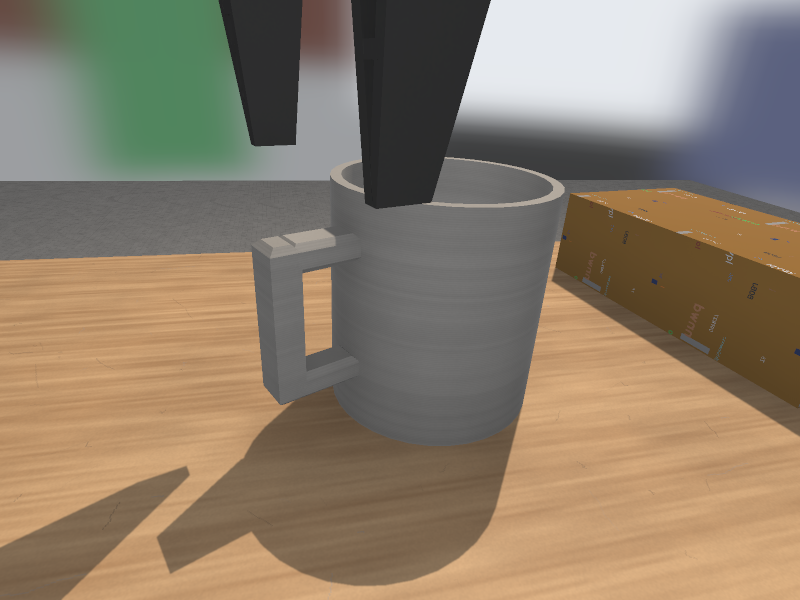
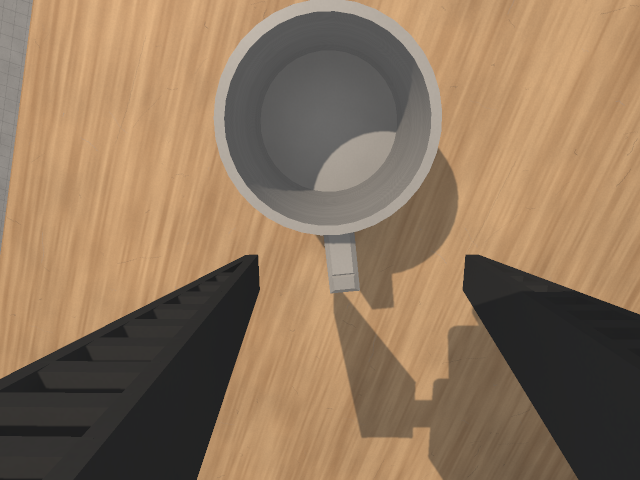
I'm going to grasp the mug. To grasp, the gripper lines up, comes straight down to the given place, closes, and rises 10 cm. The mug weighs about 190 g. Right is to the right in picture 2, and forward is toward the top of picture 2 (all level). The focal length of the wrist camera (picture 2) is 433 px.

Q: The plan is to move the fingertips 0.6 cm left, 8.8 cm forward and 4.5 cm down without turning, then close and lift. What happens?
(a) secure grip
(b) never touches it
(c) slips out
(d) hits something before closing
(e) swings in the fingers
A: c
